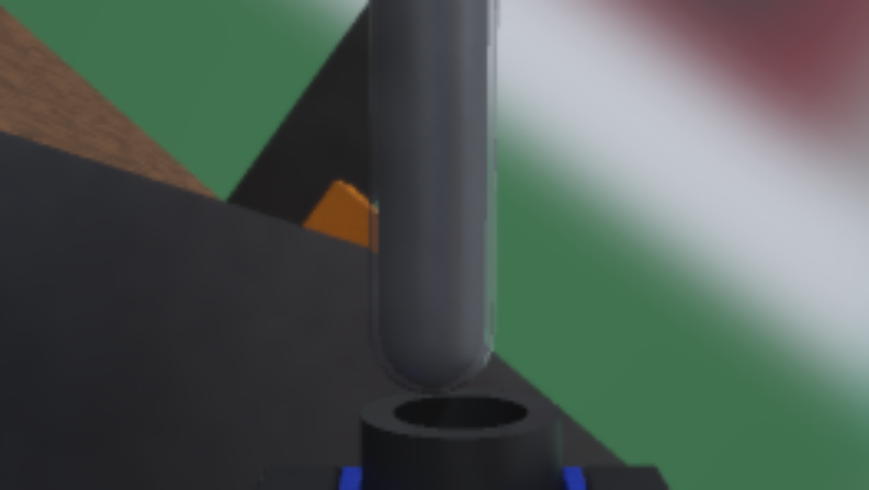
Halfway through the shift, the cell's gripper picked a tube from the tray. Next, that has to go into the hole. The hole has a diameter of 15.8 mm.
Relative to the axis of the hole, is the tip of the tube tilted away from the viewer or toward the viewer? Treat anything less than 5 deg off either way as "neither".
neither

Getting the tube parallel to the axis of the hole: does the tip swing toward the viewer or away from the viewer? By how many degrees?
away, 0.5 deg

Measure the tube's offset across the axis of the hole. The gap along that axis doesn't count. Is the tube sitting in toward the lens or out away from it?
in

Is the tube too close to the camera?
Yes.
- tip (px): (431, 392)
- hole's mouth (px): (460, 411)
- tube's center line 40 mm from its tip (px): (433, 38)
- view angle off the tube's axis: 77.1 deg
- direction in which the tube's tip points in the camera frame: [-0.01, 1.00, 0.08]
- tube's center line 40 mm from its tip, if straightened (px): (429, 38)
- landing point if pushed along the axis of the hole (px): (431, 418)
